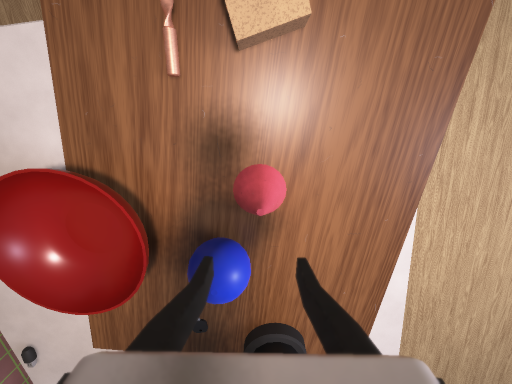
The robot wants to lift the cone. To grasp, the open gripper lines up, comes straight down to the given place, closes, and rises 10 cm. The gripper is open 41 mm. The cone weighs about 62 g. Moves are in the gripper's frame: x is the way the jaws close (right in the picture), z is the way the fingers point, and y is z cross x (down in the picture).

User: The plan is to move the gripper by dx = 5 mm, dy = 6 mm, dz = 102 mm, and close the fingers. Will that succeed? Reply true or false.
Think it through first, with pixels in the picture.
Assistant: Open fingertips: (239, 203) and (283, 204)
Their height above the table: 45 mm
Way in: clear.
The fingers overlap it by 18 mm from their tips.
Width at the pads: 21 mm
Once gripped, the pads press on it about 25° from head-on.
Weight: about 62 g
Center of mass: (259, 195), 1 mm horizontally from the middle of where it's gripped
The pads can hold that.
Answer: true

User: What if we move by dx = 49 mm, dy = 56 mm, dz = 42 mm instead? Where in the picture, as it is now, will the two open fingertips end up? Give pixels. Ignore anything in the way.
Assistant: (292, 294) and (346, 295)

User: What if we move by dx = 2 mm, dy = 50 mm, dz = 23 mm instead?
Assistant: (226, 307) and (287, 308)

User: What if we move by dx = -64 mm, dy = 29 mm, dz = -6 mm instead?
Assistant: (87, 319) and (168, 320)
